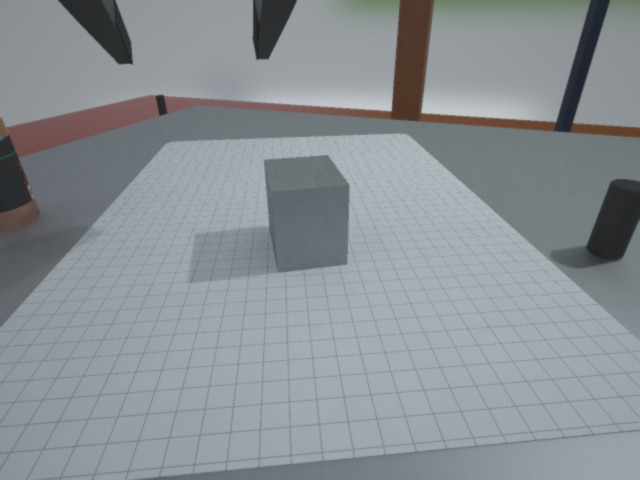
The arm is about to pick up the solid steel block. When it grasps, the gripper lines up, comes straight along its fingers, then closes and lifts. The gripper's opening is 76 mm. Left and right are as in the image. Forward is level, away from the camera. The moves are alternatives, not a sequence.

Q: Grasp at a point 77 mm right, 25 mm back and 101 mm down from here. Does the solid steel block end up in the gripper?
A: Yes

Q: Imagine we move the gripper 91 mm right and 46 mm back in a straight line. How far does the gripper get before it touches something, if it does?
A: All the way

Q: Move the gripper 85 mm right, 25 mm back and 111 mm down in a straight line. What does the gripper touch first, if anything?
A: The solid steel block

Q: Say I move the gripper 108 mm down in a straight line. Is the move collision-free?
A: No.

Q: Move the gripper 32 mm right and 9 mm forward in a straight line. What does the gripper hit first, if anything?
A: Nothing

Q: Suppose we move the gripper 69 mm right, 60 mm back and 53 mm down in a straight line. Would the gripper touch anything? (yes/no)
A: no
